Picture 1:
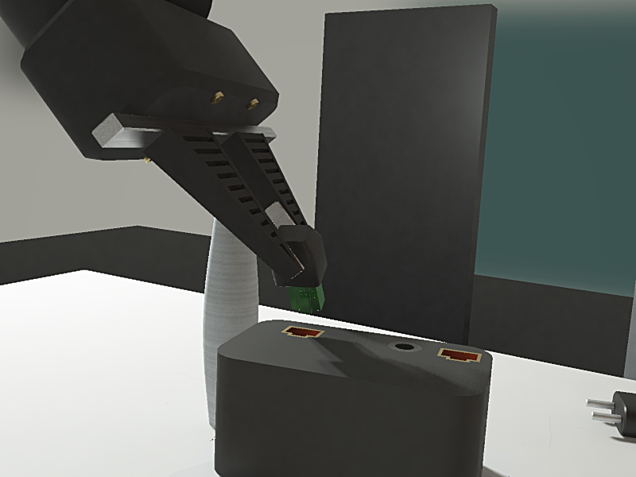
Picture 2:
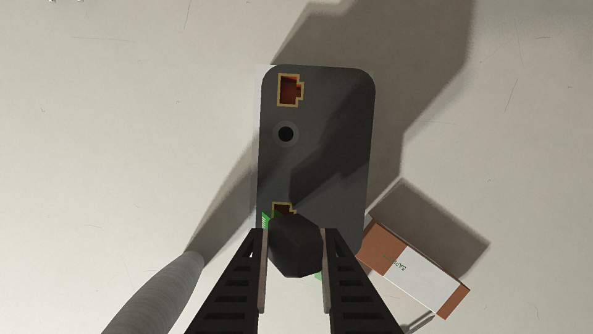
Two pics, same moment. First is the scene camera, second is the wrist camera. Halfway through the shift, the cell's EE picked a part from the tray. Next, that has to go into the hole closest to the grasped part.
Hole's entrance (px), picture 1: [303, 331]
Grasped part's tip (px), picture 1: [308, 304]
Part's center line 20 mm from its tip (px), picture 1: [299, 264]
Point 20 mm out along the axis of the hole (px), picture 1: [305, 280]
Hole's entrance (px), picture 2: [281, 217]
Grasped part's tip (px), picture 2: [268, 222]
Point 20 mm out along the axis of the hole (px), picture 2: [279, 231]
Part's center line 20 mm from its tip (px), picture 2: [290, 241]
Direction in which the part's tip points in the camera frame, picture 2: [-0.49, -0.18, 0.85]
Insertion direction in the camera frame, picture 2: [0.00, -0.12, 0.99]
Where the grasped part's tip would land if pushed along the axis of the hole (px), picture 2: [270, 216]
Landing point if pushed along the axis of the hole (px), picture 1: [307, 328]
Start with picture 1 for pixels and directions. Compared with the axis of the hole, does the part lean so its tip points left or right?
Right
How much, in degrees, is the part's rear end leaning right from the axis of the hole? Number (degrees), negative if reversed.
-12
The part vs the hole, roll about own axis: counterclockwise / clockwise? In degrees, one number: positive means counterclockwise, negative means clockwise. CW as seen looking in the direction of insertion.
3
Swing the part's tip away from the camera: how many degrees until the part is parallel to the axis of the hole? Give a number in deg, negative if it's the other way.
-27
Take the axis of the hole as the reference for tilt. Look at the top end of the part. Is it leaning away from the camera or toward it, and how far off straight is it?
Toward the camera, 27 degrees
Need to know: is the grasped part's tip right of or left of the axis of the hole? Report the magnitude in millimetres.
Right, 1.6 mm
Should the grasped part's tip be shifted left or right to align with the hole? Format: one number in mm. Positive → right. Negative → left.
-1.6
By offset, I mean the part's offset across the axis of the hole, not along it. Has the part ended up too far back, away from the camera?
Yes
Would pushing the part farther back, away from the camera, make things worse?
Yes
